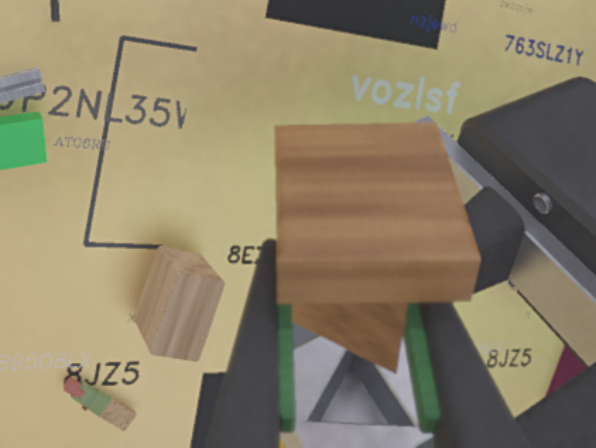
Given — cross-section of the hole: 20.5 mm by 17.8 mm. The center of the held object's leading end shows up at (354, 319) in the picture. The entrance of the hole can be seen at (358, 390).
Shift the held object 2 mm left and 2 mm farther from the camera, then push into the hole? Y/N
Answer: No. That move goes the wrong way. Roll the held object 27.2° counterclockwise, as seen from its rear end. Move the held object 2 mm right and 2 mm farther from the camera. Then slide it straight in.
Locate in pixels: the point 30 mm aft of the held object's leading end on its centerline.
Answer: (364, 199)
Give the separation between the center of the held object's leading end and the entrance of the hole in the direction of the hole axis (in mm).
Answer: 26 mm
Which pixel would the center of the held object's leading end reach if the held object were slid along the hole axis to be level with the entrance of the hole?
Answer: (345, 395)
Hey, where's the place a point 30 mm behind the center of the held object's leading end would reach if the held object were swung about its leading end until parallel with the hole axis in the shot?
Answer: (368, 204)
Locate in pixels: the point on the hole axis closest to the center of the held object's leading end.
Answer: (369, 314)
